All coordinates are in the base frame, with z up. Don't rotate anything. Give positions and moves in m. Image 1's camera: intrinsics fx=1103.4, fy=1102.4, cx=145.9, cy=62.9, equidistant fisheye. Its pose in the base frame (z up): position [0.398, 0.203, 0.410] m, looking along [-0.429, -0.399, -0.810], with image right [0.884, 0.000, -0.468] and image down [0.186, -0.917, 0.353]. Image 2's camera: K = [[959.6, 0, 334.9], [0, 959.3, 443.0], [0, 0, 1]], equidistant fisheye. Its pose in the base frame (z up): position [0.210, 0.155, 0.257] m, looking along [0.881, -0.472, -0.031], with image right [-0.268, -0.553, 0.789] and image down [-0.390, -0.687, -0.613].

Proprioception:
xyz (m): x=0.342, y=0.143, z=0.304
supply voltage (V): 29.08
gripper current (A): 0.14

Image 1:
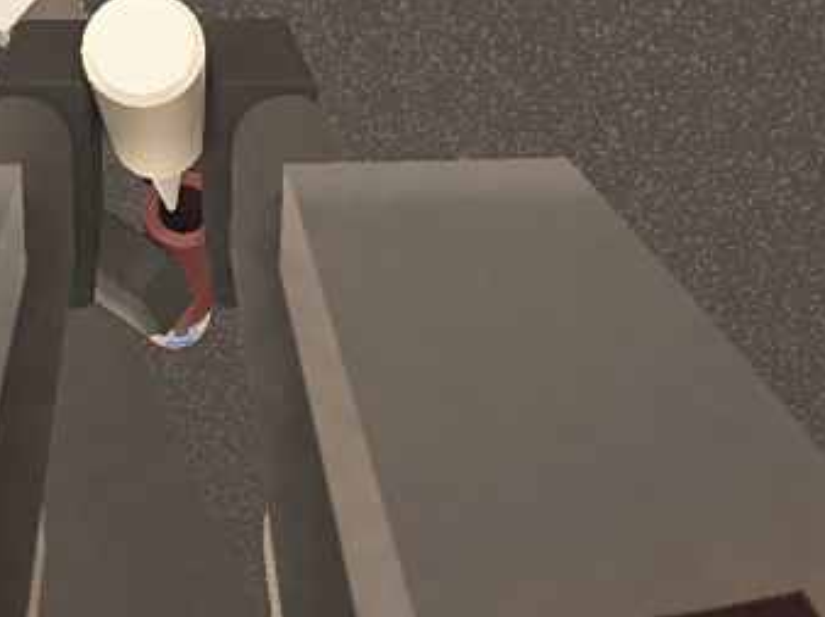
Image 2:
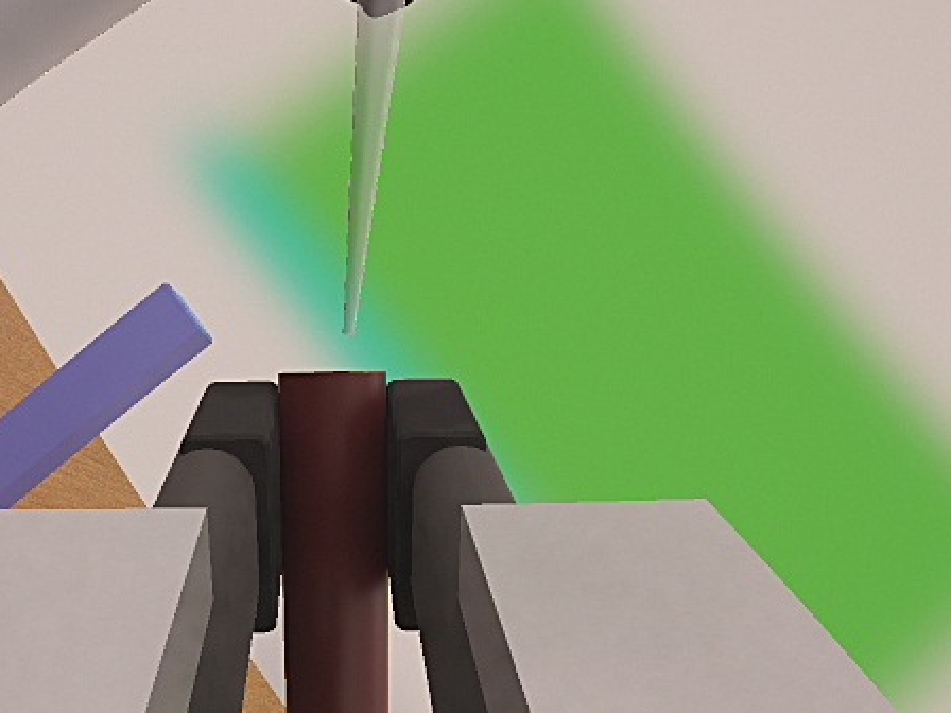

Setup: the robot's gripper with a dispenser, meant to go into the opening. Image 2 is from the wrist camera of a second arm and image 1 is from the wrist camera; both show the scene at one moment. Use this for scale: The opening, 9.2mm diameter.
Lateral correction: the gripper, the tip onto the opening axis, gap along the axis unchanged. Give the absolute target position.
x=0.343, y=0.144, z=0.302
